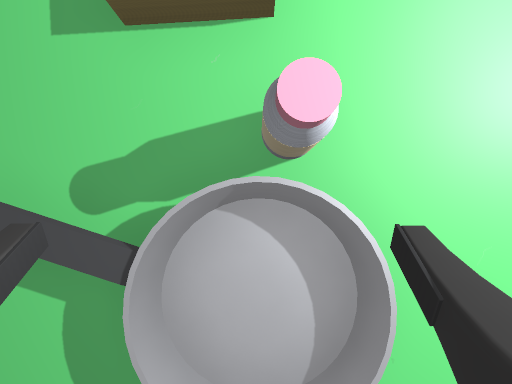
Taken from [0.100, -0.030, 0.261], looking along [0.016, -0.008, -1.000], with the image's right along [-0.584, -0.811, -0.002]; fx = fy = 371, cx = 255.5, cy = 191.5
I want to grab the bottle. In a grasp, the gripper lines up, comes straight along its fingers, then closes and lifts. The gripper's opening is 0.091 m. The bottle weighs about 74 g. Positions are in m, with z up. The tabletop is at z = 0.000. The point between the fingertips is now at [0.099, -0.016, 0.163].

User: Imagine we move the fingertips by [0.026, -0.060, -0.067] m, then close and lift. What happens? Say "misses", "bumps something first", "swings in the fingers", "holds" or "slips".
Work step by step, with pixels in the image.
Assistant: Open fingertips: [207, 93] and [412, 94]
Their height above the table: 0.097 m
Way in: clear.
The fingers overlap it by 0.009 m from their tips.
Width at the pads: 0.027 m
Once gripped, the pads press on it head-on.
Weight: about 74 g
Center of mass: [295, 117]
The pads can hold that.
Answer: holds

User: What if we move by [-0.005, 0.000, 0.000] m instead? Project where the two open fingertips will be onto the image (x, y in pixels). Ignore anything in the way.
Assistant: [58, 249] and [405, 251]

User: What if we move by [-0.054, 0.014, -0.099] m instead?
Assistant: [189, 314] and [362, 315]
